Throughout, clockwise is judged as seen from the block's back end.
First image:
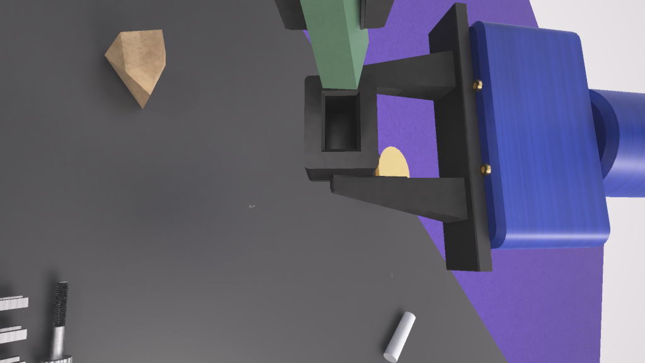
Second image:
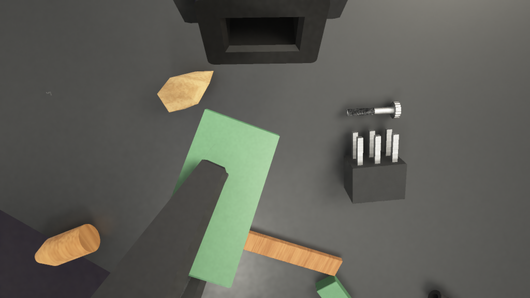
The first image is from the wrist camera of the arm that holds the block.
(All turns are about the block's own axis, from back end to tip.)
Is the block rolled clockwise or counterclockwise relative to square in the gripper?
clockwise
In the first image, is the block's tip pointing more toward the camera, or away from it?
away
